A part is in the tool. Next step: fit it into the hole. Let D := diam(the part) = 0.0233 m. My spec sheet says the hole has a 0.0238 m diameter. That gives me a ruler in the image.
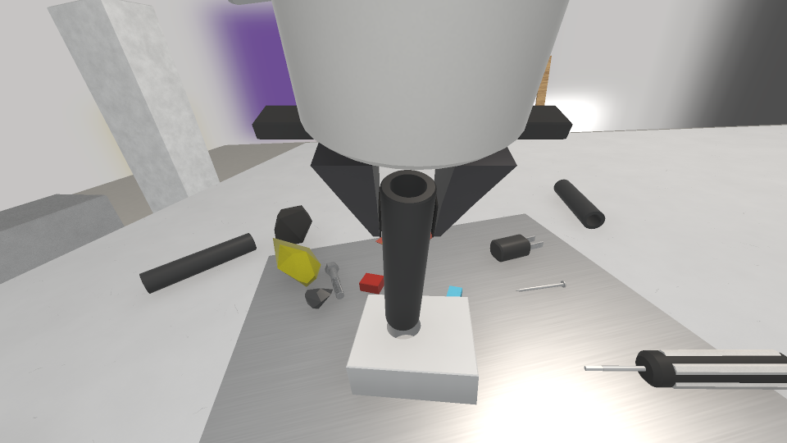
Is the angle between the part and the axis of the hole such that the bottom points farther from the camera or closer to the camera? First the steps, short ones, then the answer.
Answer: If it were straight, the part would be seen about 45° from end-on
It's seen about 27° from end-on
Its tail end leans 45 - 27 = 18° closer to the camera, so its bottom points farther from the camera
=> farther

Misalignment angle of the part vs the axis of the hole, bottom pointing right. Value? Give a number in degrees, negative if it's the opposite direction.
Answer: -4
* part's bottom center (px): (402, 314)
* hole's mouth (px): (403, 325)
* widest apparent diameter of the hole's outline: 34 px
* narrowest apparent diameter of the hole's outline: 26 px
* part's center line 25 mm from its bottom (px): (403, 294)
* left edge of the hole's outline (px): (386, 326)
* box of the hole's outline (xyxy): [386, 312, 420, 339]
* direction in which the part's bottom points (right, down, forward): [0.00, 0.71, 0.71]
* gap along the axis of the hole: 10.4 mm
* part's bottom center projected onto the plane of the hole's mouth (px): (403, 325)
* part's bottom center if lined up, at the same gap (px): (402, 314)
